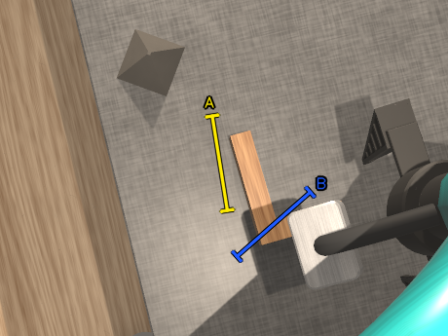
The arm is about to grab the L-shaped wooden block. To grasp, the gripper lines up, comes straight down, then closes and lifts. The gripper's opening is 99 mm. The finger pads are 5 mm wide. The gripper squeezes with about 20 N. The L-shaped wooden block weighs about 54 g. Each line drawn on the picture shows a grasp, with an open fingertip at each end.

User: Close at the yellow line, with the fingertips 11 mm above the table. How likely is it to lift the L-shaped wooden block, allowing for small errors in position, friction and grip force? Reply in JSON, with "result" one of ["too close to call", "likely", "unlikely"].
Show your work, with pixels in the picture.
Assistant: Open fingertips: (212, 115) and (227, 210)
Way in: clear.
Between the pads: nothing. They close 11 mm to the side of it.
Answer: {"result": "unlikely"}
